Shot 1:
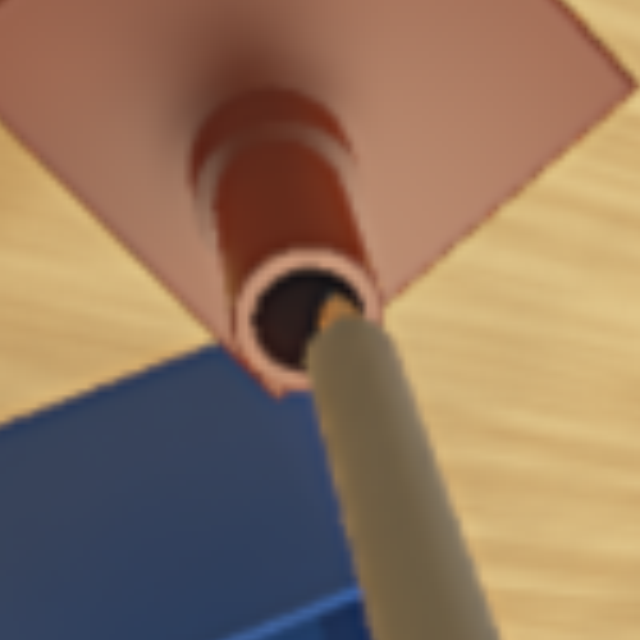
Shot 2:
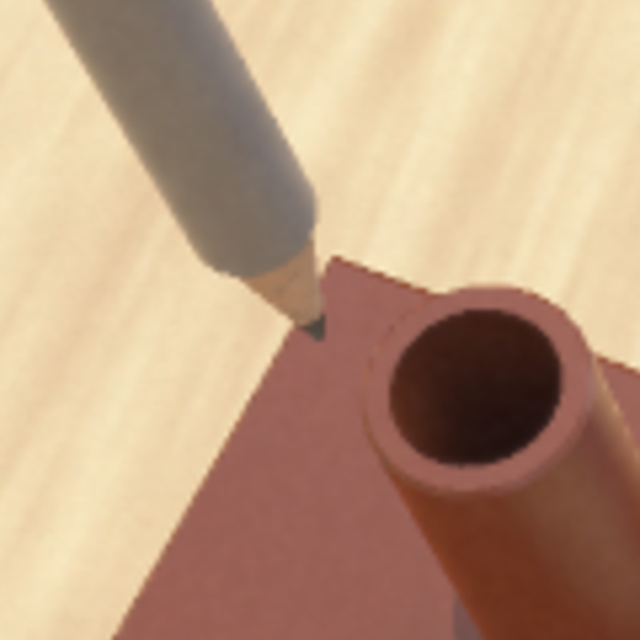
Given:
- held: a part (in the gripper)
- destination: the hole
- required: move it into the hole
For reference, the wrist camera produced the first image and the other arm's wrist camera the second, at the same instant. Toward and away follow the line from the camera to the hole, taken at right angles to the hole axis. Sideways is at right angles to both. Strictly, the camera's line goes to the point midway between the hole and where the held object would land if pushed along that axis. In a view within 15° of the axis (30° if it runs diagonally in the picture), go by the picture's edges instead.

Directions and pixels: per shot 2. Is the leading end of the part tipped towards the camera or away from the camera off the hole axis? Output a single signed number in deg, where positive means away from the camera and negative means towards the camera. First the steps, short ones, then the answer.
If it were straight, the part would be seen about 31° from end-on
It's seen about 32° from end-on
Its back end leans 32 - 31 = 1° away from the camera, so its leading end points towards the camera
Answer: -1
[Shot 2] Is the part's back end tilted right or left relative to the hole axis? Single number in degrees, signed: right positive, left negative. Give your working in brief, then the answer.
Leading end at (320, 335)
30 mm back along its center line: (165, 64)
If it were straight, that would be at (166, 67)
The difference has a component of 0.3 px right
At about 19.72 px/mm, that's 0.3 / 19.72 = 0.0 mm
Its back end leans asin(0.0 / 30) = 0° that way
Answer: 0
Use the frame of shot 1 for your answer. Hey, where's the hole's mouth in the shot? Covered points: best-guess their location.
(308, 320)
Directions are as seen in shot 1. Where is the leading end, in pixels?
(332, 294)
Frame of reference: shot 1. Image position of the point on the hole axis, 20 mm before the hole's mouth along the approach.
(331, 414)
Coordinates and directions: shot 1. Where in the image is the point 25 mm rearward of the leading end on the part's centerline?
(370, 421)
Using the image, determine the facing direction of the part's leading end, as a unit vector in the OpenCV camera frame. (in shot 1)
[-0.02, -0.26, 0.96]
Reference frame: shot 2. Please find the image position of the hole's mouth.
(475, 387)
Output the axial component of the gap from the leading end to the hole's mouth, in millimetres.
10.5
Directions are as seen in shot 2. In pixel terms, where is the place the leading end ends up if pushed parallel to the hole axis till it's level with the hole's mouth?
(366, 416)
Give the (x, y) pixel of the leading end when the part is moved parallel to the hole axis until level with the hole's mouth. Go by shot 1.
(320, 251)
